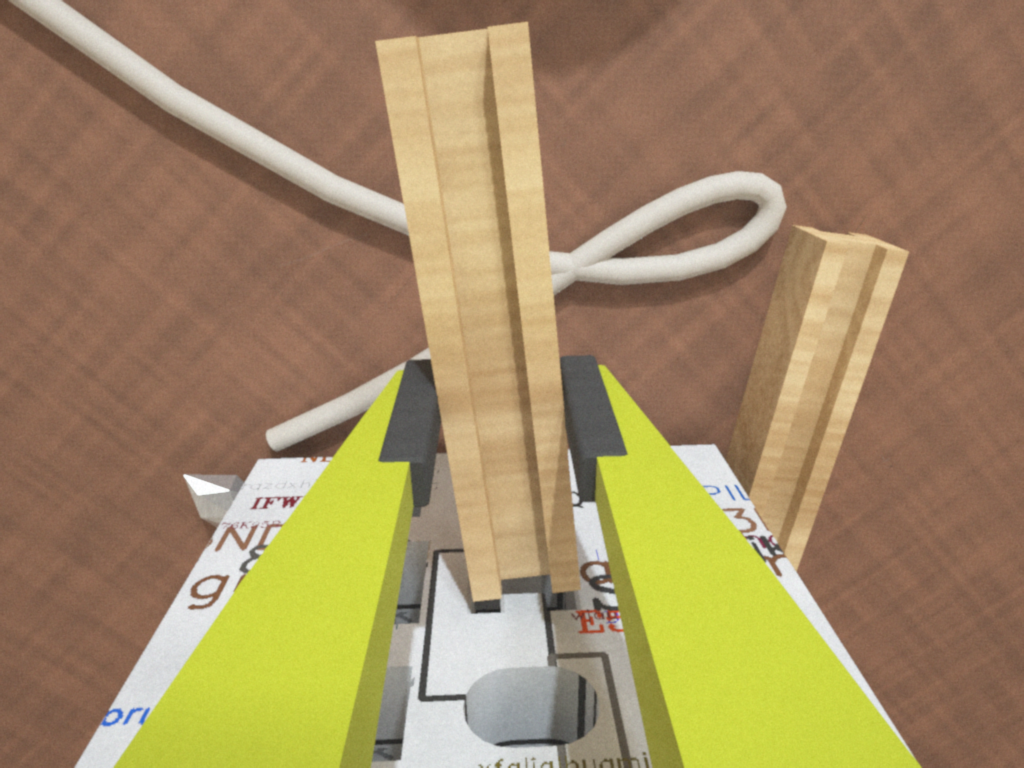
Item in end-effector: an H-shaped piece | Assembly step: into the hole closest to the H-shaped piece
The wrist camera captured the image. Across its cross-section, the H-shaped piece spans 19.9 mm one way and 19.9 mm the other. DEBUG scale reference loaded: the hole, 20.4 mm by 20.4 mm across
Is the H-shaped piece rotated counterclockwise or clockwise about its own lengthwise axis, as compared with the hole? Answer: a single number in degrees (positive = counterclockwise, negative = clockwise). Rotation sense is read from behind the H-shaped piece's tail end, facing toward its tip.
-1
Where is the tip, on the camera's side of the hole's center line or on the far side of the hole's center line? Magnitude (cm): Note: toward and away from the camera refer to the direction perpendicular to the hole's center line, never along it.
camera's side, 0.36 cm
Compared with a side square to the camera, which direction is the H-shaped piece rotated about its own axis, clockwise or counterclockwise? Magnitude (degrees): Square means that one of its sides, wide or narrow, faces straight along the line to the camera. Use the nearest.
clockwise, 2 degrees
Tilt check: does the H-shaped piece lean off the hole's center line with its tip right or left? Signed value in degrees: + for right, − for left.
6
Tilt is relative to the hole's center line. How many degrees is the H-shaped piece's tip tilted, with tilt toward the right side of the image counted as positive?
6°
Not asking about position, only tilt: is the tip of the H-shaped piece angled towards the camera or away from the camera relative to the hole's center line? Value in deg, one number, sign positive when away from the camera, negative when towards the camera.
1
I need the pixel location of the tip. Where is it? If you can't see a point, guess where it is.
(524,561)
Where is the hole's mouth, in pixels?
(521,575)
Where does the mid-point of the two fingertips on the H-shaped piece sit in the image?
(501,376)
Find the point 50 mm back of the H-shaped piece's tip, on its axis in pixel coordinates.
(493,321)
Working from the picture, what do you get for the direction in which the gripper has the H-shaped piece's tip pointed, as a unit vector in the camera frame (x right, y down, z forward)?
[0.11, 0.90, 0.41]
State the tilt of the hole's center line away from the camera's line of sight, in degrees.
52 degrees
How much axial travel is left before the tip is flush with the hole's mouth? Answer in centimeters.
0.62 cm
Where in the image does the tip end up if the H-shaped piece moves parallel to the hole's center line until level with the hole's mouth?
(525,586)
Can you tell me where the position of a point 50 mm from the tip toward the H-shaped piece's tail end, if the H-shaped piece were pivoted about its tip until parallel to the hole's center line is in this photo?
(521,317)
